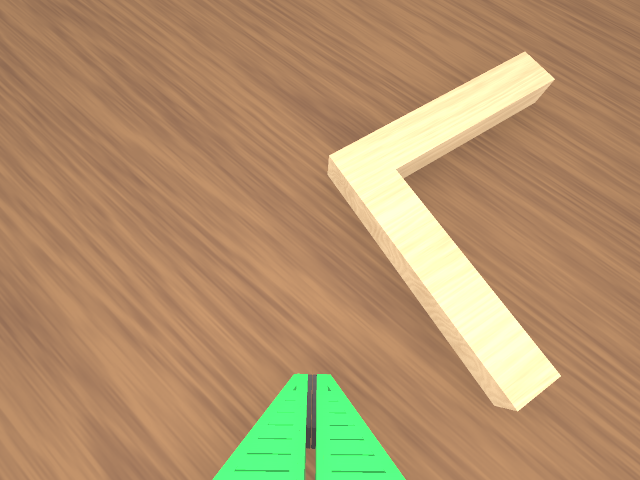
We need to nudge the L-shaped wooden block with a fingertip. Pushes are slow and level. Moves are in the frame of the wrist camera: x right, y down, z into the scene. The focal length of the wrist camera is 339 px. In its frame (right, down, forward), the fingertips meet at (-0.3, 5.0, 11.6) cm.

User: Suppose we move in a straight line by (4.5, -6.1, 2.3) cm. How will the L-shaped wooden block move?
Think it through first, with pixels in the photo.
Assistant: The push goes from (312, 384) to (423, 211).
In the photo, it goes mostly up.
The center of mass is at (442, 190). Projected to the push's height, it's at (444, 186).
The push's line passes through the center of mass.
Pushing up, through the center of mass, slides it with almost no turn.
Answer: It slides along with almost no turn.

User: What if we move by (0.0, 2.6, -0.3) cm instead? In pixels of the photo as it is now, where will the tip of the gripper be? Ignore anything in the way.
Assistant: (311, 464)

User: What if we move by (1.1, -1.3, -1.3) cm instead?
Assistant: (347, 359)
